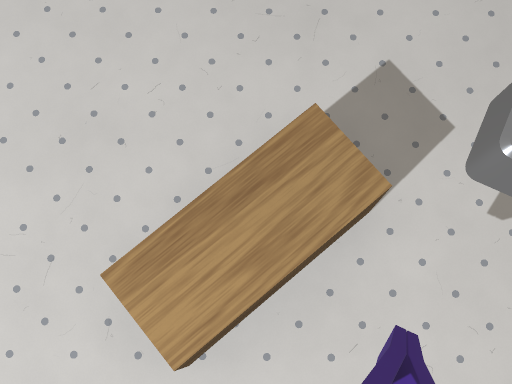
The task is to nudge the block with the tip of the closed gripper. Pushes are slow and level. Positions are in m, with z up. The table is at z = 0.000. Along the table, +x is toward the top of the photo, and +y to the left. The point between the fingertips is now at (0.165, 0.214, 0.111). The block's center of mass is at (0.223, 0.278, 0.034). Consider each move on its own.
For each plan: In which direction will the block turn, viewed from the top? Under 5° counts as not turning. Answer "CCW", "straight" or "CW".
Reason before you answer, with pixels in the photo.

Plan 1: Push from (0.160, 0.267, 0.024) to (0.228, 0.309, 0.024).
Center of mass: (249, 240)
Path: (270, 354) to (198, 235)
Looking along the push, its line passes 0.023 m left of the center of mass.
Pushing on the left turns it clockwise.
Answer: CW

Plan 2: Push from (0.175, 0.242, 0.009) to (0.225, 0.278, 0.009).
Center of mass: (249, 240)
Path: (311, 327) to (250, 244)
Looking along the push, its line passes 0.001 m right of the center of mass.
That leaves almost no lever to turn it.
Answer: straight

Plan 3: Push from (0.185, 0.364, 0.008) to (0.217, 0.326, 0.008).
Center of mass: (249, 240)
Path: (106, 310) to (171, 258)
Looking along the push, its line passes 0.026 m left of the center of mass.
Pushing on the left turns it clockwise.
Answer: CW

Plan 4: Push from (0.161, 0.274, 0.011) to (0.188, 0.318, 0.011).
Center of mass: (249, 240)
Path: (257, 352) to (183, 305)
Looking along the push, its line passes 0.051 m left of the center of mass.
Pushing on the left turns it clockwise.
Answer: CW
